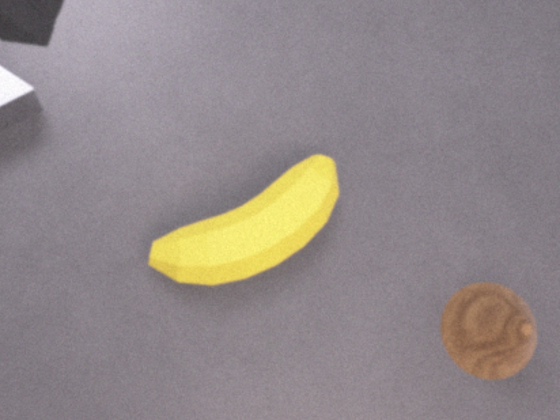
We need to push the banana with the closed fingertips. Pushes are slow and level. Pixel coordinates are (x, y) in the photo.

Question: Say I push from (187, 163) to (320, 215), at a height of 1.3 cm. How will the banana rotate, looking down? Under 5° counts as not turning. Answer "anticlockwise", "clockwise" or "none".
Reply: clockwise
